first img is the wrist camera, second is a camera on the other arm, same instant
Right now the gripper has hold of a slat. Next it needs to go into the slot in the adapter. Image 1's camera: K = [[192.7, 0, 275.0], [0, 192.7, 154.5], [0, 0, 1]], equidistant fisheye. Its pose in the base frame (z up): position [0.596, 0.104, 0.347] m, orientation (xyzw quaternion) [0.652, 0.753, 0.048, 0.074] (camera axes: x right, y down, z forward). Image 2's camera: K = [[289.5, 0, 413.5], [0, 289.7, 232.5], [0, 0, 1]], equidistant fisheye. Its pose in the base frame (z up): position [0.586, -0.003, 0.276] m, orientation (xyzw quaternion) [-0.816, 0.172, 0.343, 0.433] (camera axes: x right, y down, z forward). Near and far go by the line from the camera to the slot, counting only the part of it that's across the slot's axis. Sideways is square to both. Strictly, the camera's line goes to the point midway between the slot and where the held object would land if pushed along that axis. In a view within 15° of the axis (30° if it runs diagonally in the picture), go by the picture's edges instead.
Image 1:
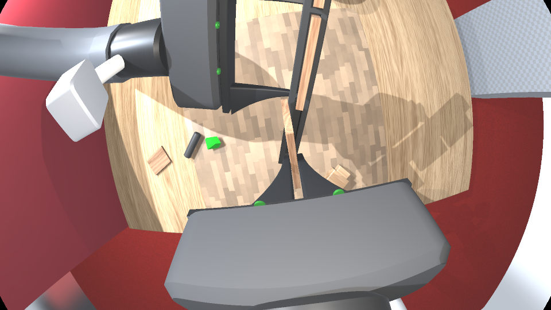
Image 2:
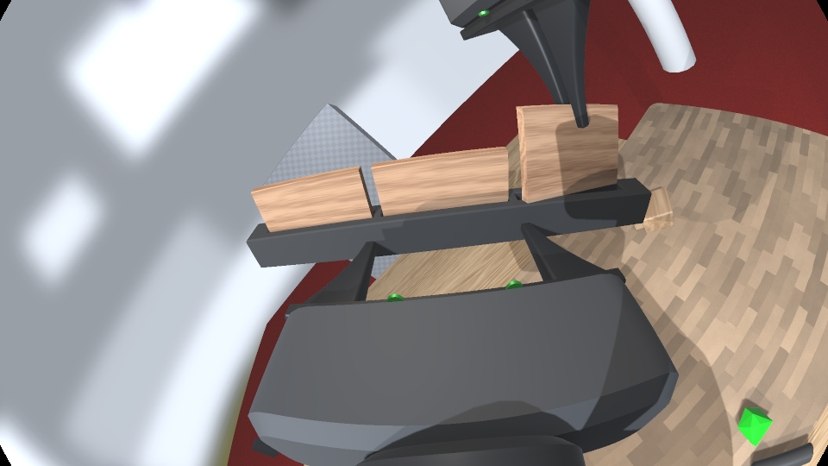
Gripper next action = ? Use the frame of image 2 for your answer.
Swing the slat's rear end 6° to the right and 11° toward the viewer, pivoting on its leading end. Roll it 15° clockwise, as seen from its rear end. Shift the slat 0.9 mm to the left and 4.5 mm away from the viewer. Then push it straight in.
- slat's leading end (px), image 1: (288, 128)
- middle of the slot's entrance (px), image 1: (294, 129)
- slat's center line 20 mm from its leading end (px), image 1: (291, 145)
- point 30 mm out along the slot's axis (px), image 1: (290, 154)
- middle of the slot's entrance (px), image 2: (573, 190)
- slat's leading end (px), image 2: (574, 190)
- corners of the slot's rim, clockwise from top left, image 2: (515, 192), (617, 182), (624, 188), (518, 199)
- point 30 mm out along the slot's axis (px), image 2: (579, 130)
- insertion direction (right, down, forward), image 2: [0.16, 0.79, 0.59]
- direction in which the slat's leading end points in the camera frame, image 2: [0.16, 0.90, 0.41]
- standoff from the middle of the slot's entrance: 2.2 mm
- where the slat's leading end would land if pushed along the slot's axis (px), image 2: (574, 194)
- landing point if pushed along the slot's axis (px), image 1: (289, 127)
